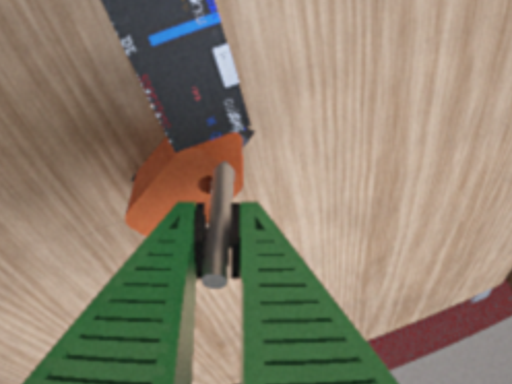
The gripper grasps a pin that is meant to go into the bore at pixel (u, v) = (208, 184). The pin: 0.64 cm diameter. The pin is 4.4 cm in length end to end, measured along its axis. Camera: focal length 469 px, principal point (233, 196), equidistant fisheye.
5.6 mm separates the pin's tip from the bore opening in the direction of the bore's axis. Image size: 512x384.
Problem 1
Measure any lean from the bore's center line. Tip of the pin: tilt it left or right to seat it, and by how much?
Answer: Left by 2°
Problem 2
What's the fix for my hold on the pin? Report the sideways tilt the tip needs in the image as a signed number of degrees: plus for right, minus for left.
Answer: -2°
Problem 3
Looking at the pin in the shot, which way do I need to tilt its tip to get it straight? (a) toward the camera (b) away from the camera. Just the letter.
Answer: b
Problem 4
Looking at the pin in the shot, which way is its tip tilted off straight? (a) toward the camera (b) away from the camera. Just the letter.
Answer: a
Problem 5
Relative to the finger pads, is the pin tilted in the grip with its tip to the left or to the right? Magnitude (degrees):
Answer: 2° right
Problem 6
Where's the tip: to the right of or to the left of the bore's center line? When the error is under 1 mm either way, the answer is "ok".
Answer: right
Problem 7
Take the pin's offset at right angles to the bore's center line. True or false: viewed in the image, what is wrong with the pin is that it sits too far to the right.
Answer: True
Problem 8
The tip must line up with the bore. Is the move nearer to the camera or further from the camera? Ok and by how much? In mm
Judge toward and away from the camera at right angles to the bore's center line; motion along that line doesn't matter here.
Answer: 12.8 mm further
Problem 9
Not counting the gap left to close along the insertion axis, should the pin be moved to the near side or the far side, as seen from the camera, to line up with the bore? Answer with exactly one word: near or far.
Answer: far
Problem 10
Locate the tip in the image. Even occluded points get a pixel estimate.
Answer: (224, 164)
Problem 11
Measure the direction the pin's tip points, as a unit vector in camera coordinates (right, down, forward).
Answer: [0.04, -0.69, 0.72]
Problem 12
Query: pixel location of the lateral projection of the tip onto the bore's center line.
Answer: (208, 195)
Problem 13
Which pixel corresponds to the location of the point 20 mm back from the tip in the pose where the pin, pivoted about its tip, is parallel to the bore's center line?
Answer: (222, 208)
